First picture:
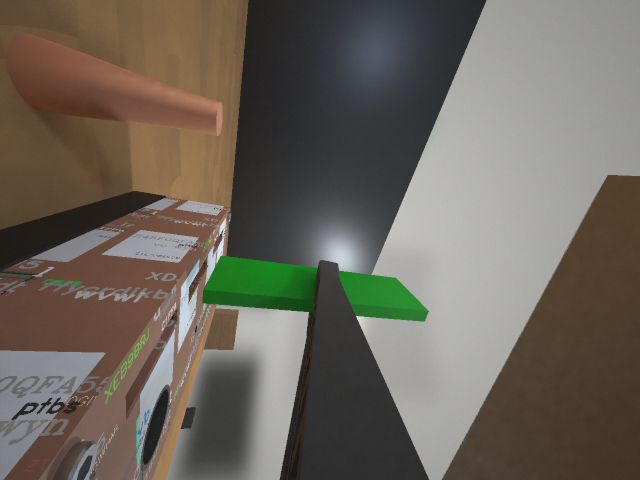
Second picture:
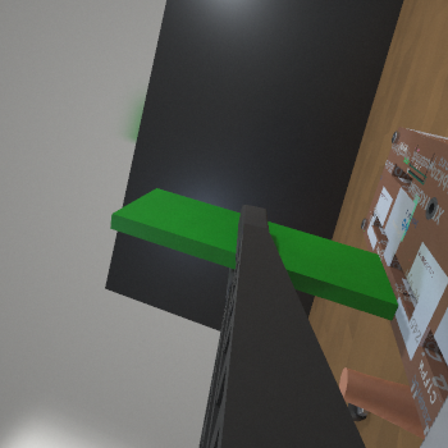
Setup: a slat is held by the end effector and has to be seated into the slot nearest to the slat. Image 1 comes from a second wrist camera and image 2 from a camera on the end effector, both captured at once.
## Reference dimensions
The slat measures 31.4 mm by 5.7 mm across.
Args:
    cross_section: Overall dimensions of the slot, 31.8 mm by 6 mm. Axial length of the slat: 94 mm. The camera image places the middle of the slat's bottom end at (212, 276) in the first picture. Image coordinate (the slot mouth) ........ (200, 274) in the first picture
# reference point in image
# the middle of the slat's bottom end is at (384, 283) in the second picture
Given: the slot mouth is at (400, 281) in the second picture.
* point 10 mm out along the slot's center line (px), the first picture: (225, 277)
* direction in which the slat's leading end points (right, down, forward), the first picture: [-0.96, -0.15, -0.24]
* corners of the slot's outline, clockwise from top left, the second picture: (393, 252), (416, 302), (409, 319), (388, 266)
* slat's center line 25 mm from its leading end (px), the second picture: (312, 260)
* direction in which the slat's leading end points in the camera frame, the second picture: [0.95, 0.27, -0.15]
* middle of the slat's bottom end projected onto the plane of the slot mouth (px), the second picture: (400, 288)
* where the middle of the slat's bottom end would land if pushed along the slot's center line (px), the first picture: (198, 274)
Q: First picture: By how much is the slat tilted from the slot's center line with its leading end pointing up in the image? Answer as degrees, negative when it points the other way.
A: 1
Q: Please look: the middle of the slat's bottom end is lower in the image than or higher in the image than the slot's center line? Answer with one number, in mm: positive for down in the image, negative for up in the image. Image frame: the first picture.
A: 0.1
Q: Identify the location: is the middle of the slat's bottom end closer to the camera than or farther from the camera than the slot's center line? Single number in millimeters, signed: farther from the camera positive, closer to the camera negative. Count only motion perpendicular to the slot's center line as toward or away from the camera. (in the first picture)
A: -2.7
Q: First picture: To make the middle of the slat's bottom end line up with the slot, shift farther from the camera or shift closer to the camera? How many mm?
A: 2.7 mm farther
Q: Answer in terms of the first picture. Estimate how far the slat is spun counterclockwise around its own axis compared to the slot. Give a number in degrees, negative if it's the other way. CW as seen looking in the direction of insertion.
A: 0
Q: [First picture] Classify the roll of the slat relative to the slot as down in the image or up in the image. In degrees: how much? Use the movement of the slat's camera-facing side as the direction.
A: 0 degrees
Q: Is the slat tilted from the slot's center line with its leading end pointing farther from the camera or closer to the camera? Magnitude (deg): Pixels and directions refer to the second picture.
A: 1 degree farther
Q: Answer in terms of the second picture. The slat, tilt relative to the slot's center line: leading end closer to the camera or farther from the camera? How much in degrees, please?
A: 1 degree farther
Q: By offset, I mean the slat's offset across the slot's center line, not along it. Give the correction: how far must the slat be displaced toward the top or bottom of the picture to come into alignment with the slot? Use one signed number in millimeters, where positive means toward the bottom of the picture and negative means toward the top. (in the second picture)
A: -2.1 mm
